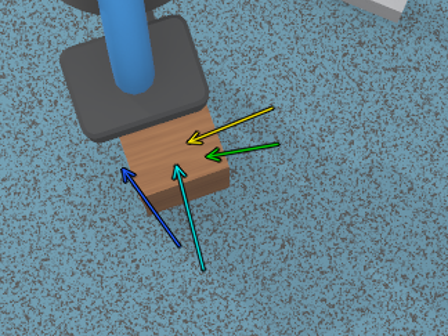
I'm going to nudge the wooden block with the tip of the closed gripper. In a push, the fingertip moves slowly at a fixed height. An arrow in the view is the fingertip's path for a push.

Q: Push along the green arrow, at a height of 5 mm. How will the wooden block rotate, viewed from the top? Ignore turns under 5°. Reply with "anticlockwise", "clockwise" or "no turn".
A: no turn
